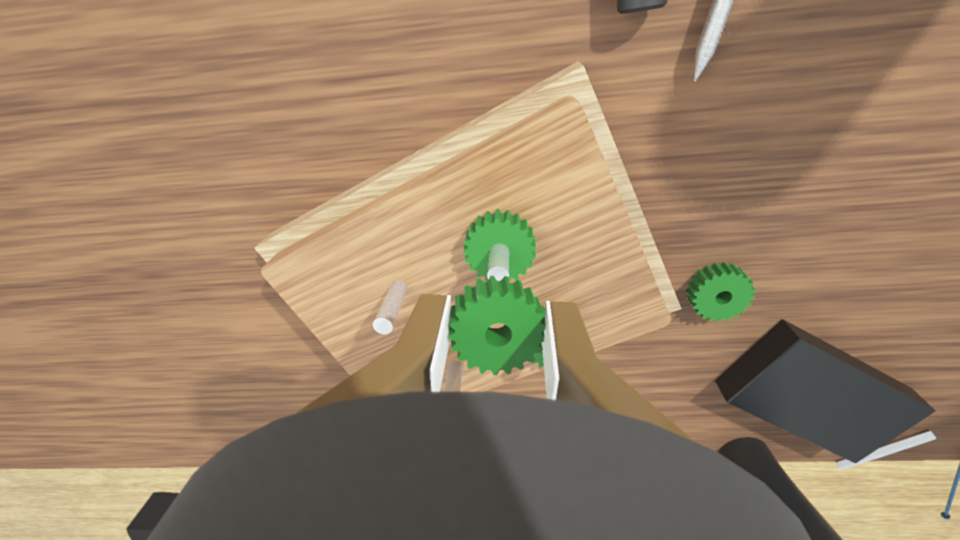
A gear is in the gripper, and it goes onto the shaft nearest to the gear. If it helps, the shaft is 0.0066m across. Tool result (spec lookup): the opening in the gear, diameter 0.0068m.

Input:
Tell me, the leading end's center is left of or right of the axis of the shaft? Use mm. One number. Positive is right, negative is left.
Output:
0.0

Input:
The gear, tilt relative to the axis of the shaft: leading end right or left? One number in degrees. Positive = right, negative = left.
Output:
-7

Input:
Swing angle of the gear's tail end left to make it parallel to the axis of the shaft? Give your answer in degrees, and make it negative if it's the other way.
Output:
7

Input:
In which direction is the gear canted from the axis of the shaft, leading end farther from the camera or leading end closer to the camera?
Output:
Farther

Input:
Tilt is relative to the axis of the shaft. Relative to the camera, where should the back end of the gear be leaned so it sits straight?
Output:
Away from the camera

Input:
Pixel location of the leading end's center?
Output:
(495, 317)

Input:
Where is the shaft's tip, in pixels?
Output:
(498, 275)

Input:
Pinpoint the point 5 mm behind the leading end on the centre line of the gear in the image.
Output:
(497, 327)

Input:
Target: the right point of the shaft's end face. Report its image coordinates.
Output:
(508, 276)

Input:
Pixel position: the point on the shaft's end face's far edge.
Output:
(497, 284)

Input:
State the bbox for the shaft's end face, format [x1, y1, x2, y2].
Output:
[487, 266, 508, 284]

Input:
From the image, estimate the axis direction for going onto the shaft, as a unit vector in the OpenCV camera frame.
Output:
[0.07, -0.49, 0.87]

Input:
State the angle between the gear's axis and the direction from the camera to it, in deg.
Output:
31 degrees

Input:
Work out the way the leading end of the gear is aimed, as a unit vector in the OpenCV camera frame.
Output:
[-0.05, -0.42, 0.91]

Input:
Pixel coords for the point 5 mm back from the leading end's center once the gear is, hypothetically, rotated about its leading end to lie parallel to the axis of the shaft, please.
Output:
(494, 328)

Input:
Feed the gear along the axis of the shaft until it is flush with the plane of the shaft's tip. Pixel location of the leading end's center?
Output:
(498, 275)
